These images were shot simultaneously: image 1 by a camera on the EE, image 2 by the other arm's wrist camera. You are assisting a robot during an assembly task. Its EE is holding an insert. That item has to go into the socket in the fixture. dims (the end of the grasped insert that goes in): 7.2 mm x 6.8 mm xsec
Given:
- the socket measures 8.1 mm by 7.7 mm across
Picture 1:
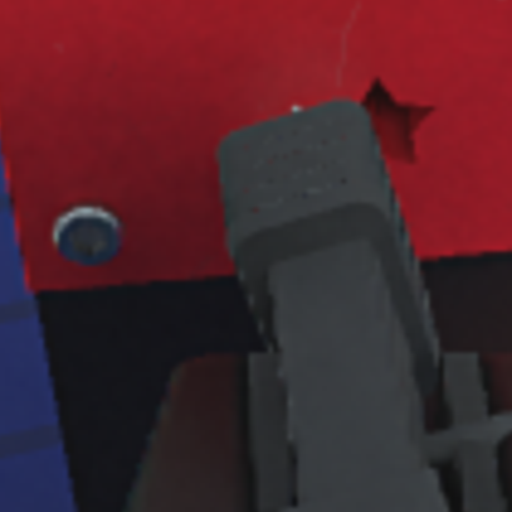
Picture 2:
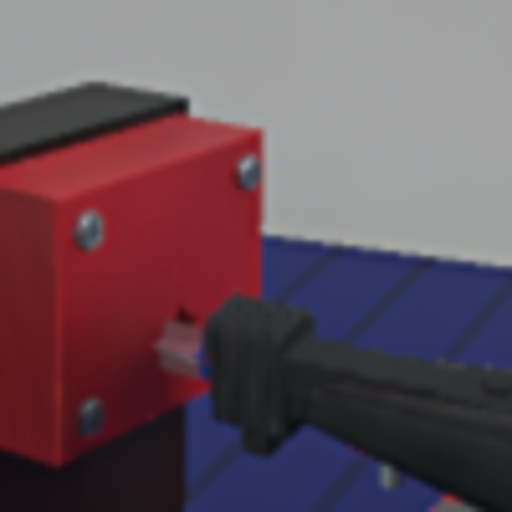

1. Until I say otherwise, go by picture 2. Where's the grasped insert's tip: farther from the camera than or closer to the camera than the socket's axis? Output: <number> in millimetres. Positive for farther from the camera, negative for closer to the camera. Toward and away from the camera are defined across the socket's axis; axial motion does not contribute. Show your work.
Picture 2: tip at [168, 342], socket at [181, 330]
Picture 1: tip at [309, 145], socket at [380, 128]
Let g be the gap along the axis, d the offset away from picture 2's camera, and s the offset downward in picture 2
s ≈ 2.2 mm
In picture 2 it looks -1.3 mm out along the axis: 0.83 g + 0.56 d = -1.3
In picture 1 it looks -5.1 mm across the axis (right is positive): 0.88 d - 0.47 s = -5.1
Solving: g = 1.6 mm, d = -4.6 mm
So: -4.6

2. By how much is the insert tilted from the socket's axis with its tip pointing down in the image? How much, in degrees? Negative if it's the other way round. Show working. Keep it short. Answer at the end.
Tip at [168, 342]
20 mm back along its center line: [289, 373]
If it were straight, that would be at [285, 375]
The difference has a component of 2.9 px up in the image
At about 7.37 px/mm, that's 2.9 / 7.37 = 0.4 mm
Its back end leans asin(0.4 / 20) = 1° that way, so its tip points down in the image
So: 1

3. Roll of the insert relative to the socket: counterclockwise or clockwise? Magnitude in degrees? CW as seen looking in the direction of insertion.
counterclockwise, 12 degrees
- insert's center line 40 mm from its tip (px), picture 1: [374, 507]
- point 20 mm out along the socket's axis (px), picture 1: [400, 283]
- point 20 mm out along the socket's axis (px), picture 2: [297, 361]
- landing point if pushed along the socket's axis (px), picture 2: [159, 340]
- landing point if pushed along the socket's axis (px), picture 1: [308, 134]
